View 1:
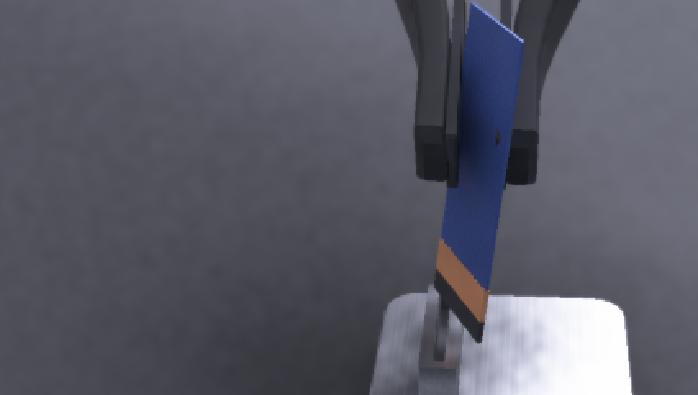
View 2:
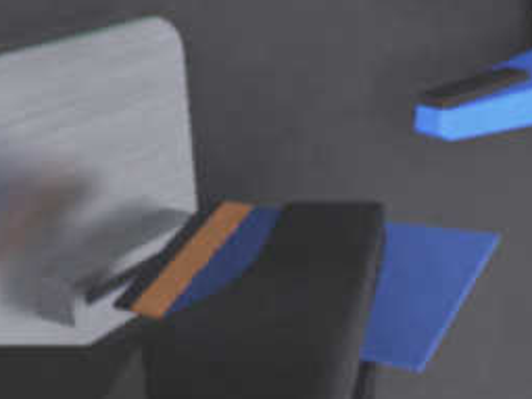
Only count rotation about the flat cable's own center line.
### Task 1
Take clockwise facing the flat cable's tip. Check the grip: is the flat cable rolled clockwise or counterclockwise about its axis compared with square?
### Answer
Clockwise
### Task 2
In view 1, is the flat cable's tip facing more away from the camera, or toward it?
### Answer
Away
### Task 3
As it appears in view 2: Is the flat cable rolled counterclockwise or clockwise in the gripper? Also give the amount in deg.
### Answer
Counterclockwise, 24°
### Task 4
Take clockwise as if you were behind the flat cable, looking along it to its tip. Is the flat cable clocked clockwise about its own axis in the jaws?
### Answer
No
